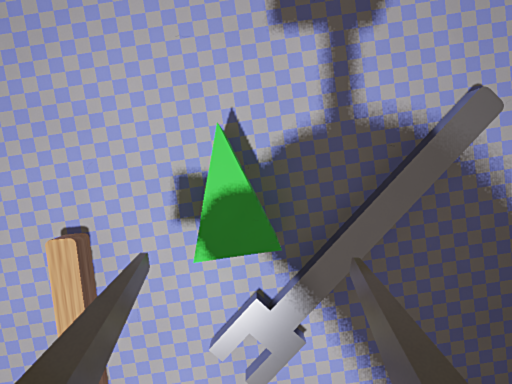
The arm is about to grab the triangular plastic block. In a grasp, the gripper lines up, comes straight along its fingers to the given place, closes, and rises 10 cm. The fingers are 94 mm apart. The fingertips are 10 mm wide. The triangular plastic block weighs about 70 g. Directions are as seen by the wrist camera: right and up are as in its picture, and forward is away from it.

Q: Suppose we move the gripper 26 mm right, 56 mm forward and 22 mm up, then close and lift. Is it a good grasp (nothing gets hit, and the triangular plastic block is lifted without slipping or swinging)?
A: No.
